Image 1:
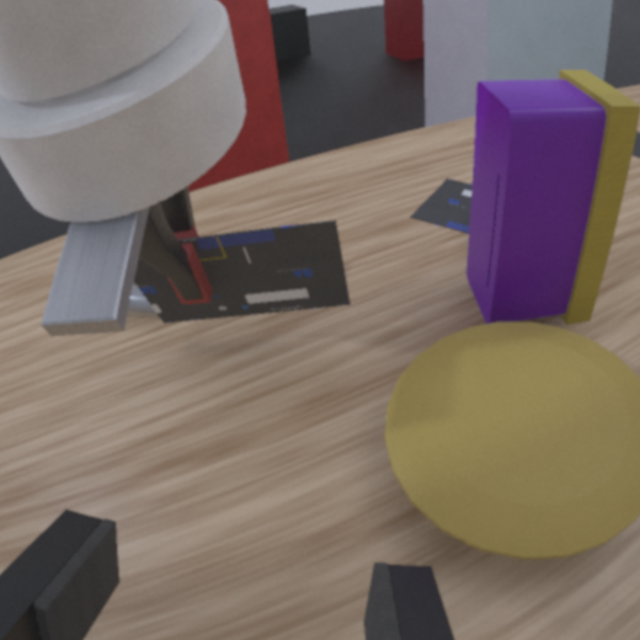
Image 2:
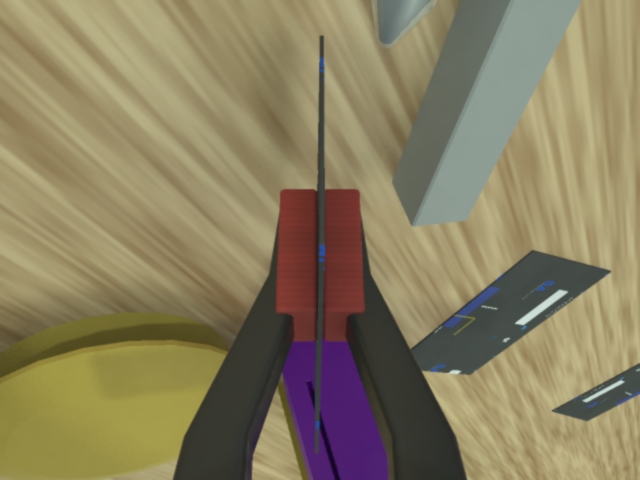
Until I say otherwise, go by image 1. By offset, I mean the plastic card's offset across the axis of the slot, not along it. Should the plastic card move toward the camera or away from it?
toward
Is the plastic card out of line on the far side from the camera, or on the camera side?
On the far side from the camera, 4 mm.
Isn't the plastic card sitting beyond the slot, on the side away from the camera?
Yes
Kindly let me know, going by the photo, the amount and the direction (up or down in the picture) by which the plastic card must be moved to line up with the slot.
Up, 5 mm
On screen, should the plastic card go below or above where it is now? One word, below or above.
above
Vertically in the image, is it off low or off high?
Low
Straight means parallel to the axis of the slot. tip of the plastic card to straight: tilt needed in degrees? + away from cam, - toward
+4°
